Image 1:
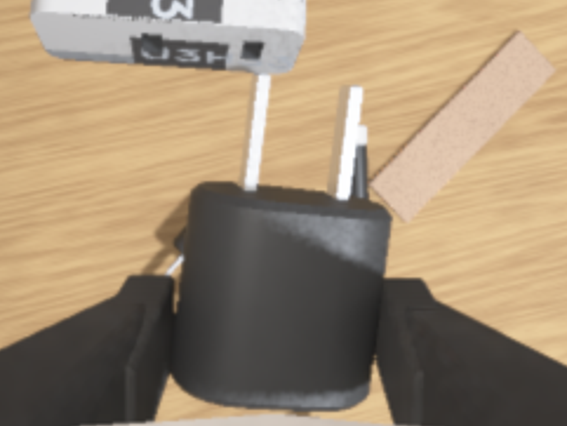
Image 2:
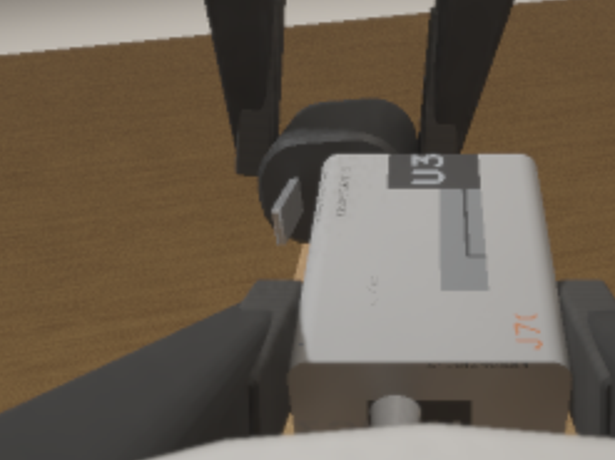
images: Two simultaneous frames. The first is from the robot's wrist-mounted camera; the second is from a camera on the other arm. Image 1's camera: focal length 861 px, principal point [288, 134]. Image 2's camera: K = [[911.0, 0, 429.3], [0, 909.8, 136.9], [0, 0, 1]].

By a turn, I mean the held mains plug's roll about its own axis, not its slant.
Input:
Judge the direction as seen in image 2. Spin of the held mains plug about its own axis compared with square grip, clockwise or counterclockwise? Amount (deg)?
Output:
11° counterclockwise
